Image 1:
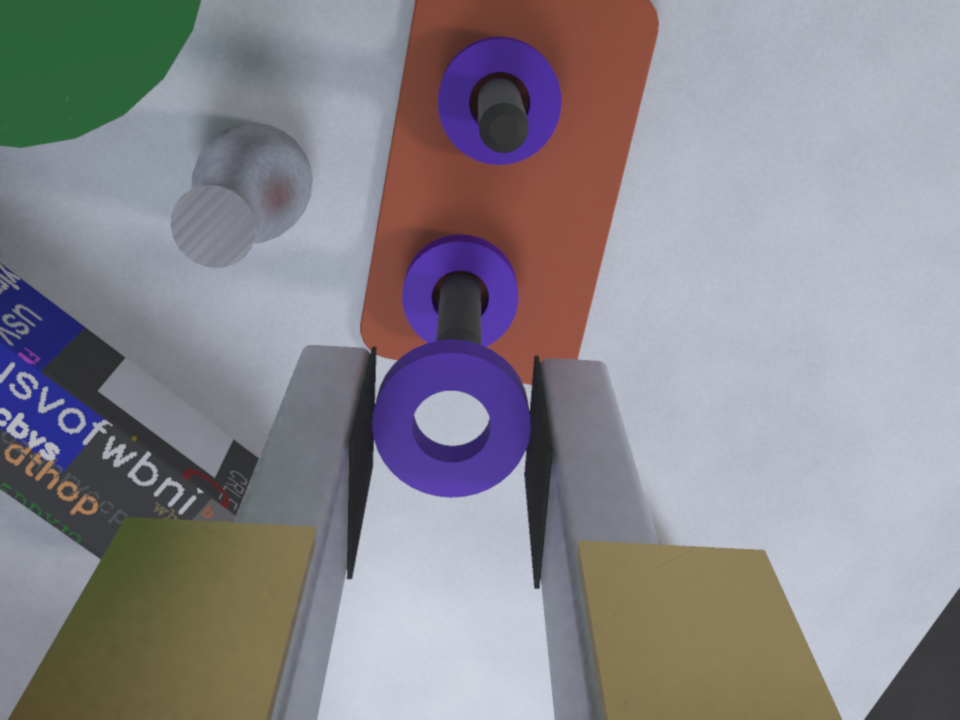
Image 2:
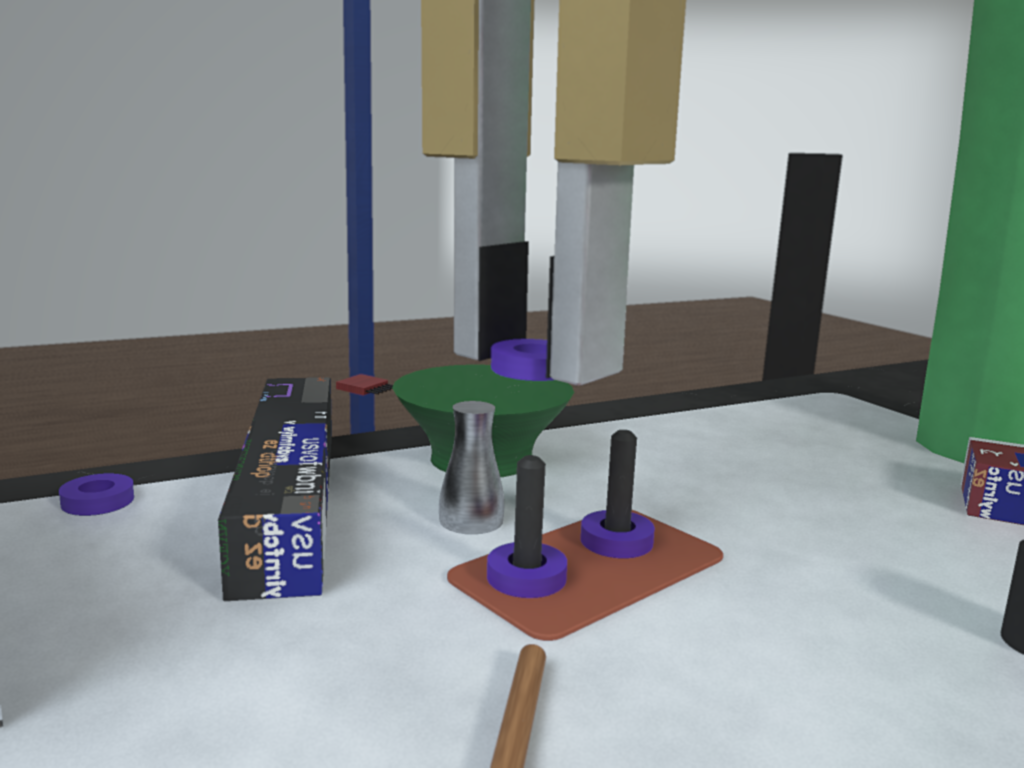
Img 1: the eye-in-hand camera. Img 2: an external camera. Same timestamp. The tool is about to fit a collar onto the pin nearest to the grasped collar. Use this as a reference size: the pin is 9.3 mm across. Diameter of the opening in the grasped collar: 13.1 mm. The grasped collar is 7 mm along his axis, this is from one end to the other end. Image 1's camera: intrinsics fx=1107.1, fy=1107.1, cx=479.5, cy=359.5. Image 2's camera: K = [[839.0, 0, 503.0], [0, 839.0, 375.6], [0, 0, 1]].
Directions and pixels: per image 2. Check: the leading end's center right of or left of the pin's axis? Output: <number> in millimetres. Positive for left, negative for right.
+0.5
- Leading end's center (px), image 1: (452, 411)
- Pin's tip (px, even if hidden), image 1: (458, 352)
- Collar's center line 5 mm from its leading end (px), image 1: (451, 422)
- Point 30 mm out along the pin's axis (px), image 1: (455, 413)
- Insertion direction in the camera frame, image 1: [-0.01, -0.35, 0.94]
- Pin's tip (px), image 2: (531, 457)
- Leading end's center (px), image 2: (533, 369)
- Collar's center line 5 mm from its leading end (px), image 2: (534, 354)
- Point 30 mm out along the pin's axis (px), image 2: (535, 367)
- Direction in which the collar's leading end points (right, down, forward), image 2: [-0.03, 0.97, 0.26]
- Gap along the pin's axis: 29.0 mm
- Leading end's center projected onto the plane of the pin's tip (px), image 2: (529, 457)
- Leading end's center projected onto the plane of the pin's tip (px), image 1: (454, 352)
